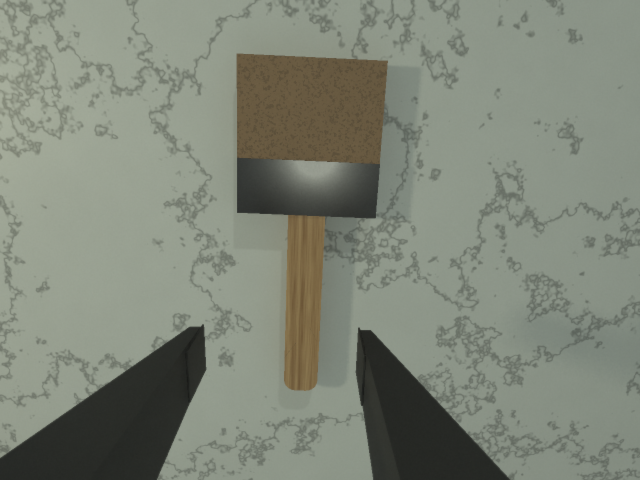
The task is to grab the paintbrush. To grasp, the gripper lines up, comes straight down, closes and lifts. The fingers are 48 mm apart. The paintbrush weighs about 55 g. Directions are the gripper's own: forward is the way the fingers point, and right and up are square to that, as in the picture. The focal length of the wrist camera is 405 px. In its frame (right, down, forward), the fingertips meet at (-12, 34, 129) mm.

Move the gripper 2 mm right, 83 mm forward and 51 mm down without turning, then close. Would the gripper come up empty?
No

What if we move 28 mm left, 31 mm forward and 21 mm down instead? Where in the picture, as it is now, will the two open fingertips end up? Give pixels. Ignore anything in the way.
(157, 354) and (276, 356)

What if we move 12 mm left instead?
(168, 346) and (319, 349)
